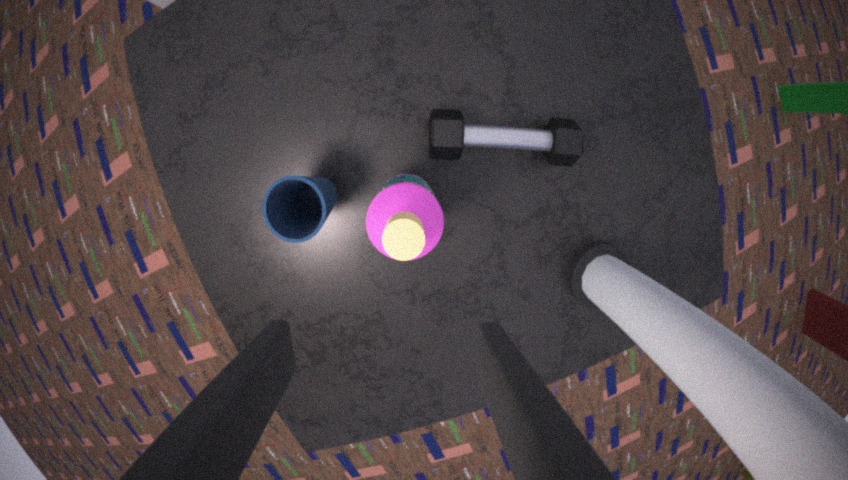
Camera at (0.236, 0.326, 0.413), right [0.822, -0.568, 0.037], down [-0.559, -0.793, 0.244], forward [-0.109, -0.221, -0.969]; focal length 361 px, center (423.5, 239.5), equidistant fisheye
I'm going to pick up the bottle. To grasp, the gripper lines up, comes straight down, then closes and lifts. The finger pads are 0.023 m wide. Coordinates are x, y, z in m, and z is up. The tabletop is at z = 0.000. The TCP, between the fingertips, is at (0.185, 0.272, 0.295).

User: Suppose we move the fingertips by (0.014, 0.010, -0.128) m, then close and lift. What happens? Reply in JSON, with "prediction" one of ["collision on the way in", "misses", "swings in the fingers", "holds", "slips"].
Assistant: {"prediction": "holds"}
